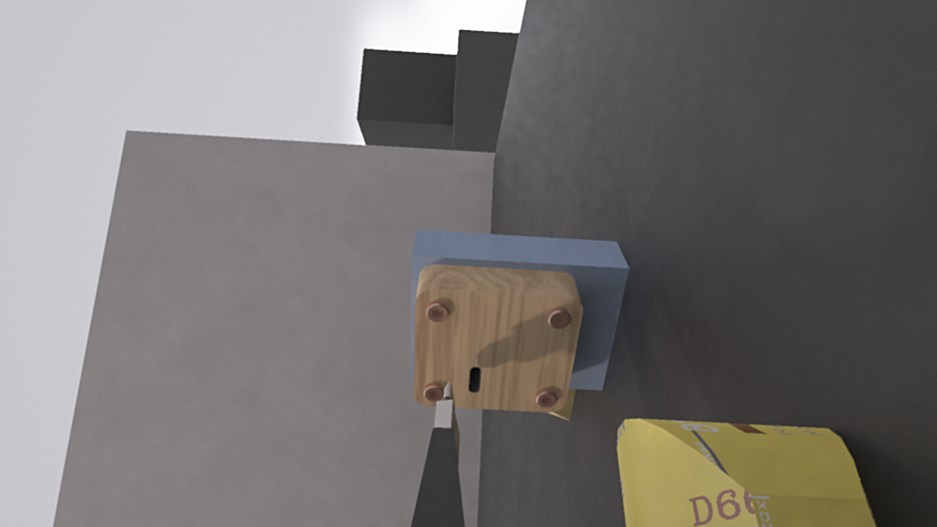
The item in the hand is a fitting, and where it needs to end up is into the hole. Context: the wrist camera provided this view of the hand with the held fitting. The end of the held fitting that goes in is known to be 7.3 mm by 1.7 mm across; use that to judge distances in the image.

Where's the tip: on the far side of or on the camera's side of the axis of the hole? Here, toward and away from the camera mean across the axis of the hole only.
camera's side
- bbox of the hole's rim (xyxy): [469, 367, 480, 392]
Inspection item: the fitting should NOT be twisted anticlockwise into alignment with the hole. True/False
True
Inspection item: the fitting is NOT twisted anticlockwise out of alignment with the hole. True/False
False
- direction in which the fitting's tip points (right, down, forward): [0.02, -0.48, 0.87]
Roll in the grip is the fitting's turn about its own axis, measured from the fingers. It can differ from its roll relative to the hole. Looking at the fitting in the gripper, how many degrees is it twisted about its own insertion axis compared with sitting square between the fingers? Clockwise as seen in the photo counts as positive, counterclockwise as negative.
-12°
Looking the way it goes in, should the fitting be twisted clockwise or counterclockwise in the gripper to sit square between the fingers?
It should be twisted clockwise in the gripper.
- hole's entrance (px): (474, 380)
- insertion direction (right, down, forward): [0.01, -0.48, 0.87]
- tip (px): (450, 389)
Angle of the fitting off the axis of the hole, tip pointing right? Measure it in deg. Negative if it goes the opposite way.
1
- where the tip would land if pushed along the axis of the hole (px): (451, 371)
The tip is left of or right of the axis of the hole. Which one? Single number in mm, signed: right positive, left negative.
-6.1
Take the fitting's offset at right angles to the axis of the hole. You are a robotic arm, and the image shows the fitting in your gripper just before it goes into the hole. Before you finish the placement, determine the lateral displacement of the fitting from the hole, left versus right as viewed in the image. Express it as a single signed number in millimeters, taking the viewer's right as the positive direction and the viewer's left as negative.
-6.1 mm
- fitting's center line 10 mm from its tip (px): (448, 419)
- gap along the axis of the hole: 6.9 mm
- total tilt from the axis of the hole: 1°
